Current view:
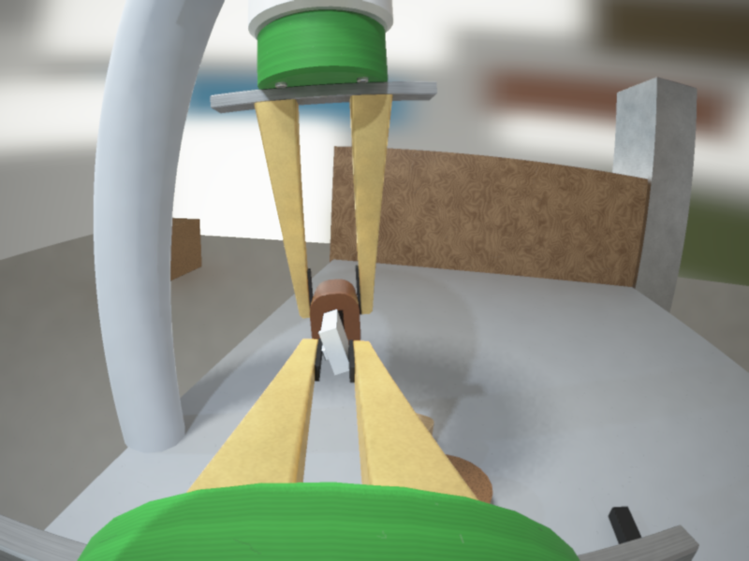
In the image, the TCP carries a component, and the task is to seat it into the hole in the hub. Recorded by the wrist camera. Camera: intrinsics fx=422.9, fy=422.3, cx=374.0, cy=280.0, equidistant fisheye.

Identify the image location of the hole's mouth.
(337,326)
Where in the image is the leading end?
(336,327)
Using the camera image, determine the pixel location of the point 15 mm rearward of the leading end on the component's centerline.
(335,339)
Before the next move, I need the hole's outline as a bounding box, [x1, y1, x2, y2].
[329, 309, 345, 342]
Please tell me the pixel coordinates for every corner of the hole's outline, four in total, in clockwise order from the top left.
(329,310), (343,309), (345,341), (331,342)
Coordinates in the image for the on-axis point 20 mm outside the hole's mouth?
(337,341)
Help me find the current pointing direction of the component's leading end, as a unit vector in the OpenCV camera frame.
[-0.08, -0.16, 0.98]
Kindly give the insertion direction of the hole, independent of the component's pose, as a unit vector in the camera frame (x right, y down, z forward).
[-0.08, -0.17, 0.98]
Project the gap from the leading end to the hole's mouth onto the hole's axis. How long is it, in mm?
17.7 mm
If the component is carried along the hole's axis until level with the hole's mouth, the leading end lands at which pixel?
(336,315)
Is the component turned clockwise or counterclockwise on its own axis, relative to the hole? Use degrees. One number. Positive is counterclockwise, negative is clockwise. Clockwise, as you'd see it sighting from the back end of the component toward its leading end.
+15
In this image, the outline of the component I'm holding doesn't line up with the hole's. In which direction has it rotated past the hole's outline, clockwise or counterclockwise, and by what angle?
Counterclockwise, 15°.
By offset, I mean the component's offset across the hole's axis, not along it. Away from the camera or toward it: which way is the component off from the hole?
toward
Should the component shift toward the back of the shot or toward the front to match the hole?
Toward the back
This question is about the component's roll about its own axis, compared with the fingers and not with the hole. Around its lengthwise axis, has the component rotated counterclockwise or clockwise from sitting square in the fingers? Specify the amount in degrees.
21° counterclockwise
